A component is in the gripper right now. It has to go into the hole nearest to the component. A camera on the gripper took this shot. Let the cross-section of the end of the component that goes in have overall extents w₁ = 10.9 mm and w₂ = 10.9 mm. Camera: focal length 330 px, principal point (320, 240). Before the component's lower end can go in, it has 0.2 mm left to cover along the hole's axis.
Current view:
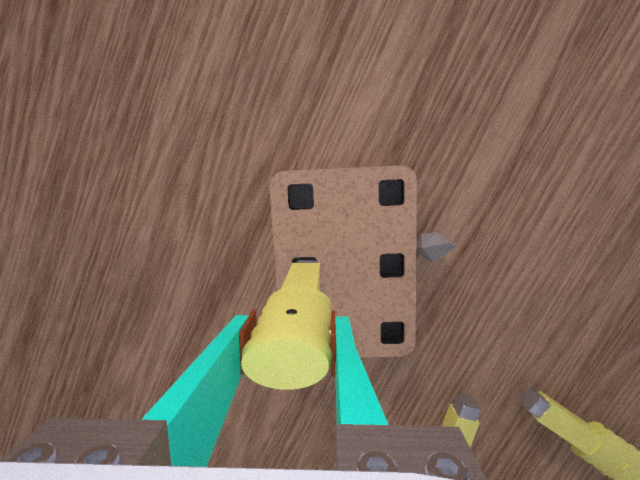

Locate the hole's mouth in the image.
(304, 269)
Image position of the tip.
(307, 270)
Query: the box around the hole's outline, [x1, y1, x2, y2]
[291, 256, 317, 281]
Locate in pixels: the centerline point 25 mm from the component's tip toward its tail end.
(303, 287)
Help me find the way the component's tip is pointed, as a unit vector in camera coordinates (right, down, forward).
[0.03, -0.19, 0.98]
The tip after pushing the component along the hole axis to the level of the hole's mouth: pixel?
(307, 270)
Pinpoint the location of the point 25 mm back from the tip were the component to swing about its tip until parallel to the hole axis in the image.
(304, 287)
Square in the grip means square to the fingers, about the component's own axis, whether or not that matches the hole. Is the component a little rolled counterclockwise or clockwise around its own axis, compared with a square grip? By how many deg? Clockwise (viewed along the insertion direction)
0°
